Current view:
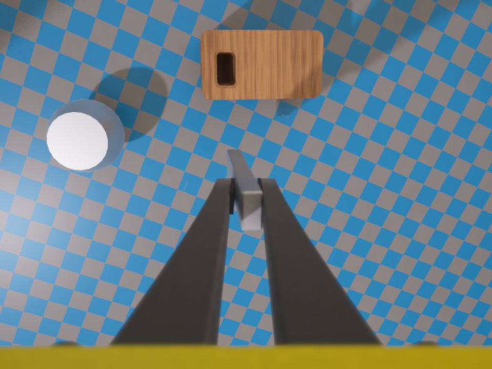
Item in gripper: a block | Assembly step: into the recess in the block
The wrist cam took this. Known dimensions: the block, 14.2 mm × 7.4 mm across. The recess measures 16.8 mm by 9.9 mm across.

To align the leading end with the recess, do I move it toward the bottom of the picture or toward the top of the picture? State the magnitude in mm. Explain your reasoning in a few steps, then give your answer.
Leading end at [233, 162], recess at [226, 69]
Gap along the axis ≈ 10.2 mm
Pushed straight in, it lands at [232, 158]
Its miss has a component of 89.3 px toward the bottom of the picture
Scale that way ≈ 1.88 px/mm
Offset = 89.3 / 1.88 = 47.5 mm
Final answer: 47.5 mm up
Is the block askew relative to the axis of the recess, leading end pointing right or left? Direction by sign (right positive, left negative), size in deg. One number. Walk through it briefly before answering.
Leading end at [233, 162]
50 mm back along its center line: [243, 188]
If it were straight, that would be at [244, 189]
The difference has a component of 1.5 px left
At about 2.42 px/mm, that's 1.5 / 2.42 = 0.6 mm
Its rear end leans asin(0.6 / 50) = 1° that way, so its leading end points right
Final answer: 1
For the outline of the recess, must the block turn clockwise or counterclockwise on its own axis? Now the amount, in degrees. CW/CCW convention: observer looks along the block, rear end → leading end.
0°
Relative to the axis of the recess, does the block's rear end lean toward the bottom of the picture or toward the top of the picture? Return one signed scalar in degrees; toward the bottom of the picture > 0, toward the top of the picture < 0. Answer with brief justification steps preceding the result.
Leading end at [233, 162]
50 mm back along its center line: [243, 188]
If it were straight, that would be at [244, 189]
The difference has a component of 1.4 px toward the top of the picture
At about 2.33 px/mm, that's 1.4 / 2.33 = 0.6 mm
Its rear end leans asin(0.6 / 50) = 1° that way, so its leading end points toward the bottom of the picture
Final answer: -1
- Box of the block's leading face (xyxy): [227, 150, 239, 174]
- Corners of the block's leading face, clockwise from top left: [227, 150], [239, 150], [239, 174], [228, 174]
